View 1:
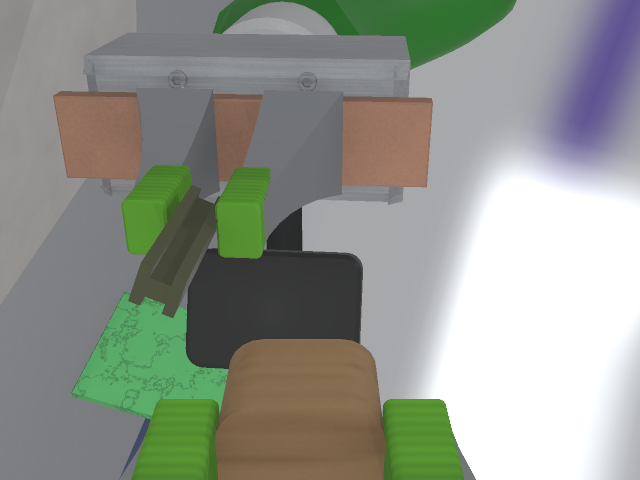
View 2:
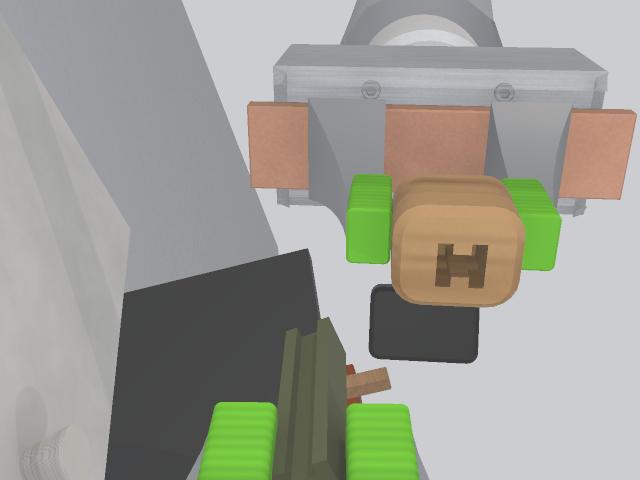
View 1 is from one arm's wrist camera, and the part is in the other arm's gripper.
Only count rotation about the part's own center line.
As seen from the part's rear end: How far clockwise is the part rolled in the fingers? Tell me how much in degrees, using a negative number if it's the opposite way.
-22.4
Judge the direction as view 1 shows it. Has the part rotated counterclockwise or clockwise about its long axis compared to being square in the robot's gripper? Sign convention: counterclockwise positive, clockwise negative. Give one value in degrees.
-22.4
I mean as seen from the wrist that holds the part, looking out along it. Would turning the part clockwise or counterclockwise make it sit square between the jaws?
Clockwise
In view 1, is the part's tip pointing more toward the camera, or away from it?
Toward
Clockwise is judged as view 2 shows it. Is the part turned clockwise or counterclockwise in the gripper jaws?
Counterclockwise
